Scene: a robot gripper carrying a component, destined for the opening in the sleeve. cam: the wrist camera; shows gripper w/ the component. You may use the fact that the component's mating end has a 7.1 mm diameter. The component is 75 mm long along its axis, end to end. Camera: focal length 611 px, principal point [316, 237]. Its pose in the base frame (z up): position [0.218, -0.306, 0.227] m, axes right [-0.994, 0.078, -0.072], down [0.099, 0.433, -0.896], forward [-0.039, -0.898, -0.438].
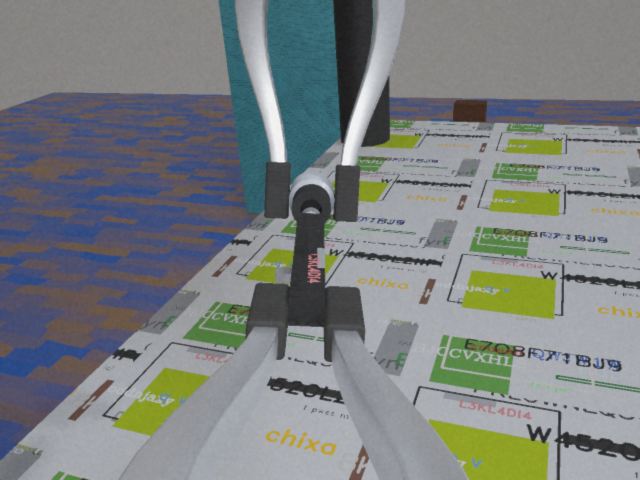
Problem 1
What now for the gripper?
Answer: It's lined up and straight, so push it straight in.

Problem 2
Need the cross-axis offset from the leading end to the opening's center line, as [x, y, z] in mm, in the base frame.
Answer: [0.0, 0.0, 0.0]

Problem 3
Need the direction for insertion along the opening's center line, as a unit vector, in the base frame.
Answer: [-0.08, -0.99, -0.10]

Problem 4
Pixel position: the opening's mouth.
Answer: [311, 209]

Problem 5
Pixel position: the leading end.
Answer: [310, 216]

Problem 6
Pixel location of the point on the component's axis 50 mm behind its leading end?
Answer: [308, 271]

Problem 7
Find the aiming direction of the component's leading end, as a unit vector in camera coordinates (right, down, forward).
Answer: [0.01, -0.35, 0.94]

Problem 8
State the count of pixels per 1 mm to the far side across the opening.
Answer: 2.5

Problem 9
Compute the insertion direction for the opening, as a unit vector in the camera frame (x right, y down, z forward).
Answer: [0.01, -0.35, 0.94]

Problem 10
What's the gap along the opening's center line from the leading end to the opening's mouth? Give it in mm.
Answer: 8.2 mm

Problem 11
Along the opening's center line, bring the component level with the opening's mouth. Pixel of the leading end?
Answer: [311, 209]

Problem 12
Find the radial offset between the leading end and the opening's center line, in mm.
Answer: 0.0 mm
